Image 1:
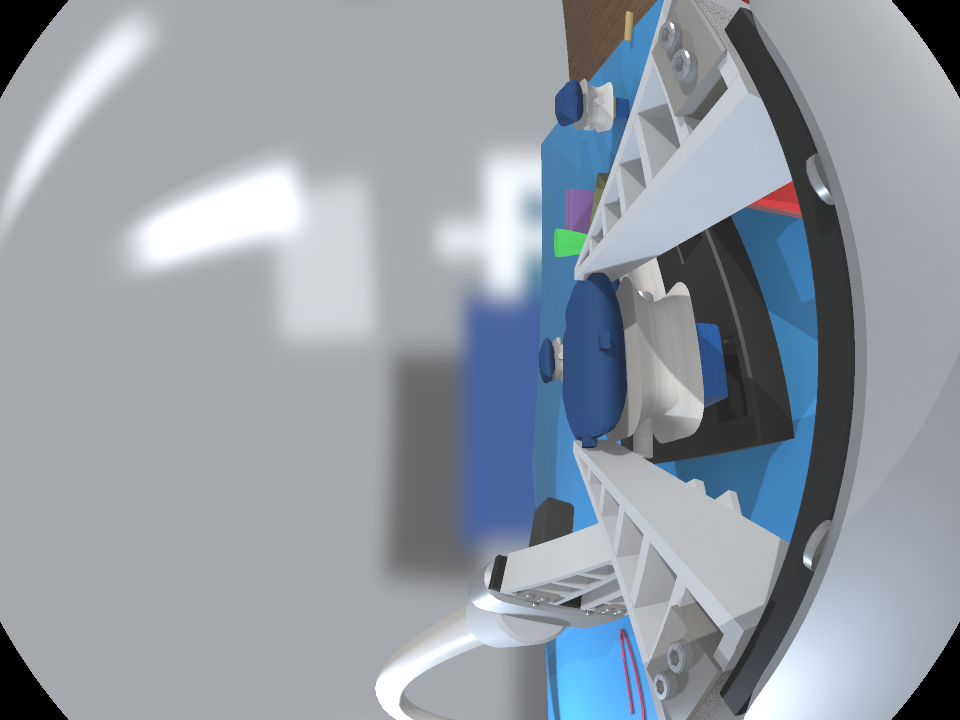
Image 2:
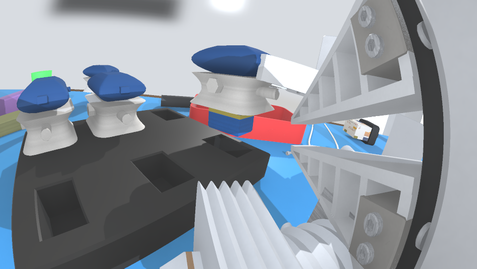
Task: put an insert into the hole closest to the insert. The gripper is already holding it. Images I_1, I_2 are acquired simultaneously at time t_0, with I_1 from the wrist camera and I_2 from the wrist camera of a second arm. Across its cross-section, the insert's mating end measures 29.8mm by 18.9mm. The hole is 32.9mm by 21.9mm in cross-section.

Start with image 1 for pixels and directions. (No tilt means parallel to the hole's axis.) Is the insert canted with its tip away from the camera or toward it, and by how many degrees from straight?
Tip toward the camera, 4°
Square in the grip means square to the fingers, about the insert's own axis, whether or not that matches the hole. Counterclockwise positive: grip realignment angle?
-19°
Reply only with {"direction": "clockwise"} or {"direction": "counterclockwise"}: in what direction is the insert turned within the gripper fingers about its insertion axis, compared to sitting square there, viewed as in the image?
{"direction": "counterclockwise"}
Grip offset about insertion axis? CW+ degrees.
-19°
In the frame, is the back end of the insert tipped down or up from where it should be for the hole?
up
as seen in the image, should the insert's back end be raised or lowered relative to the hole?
it should be lowered.
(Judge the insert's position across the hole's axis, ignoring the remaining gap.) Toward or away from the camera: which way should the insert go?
Away from the camera
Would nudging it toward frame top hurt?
Yes
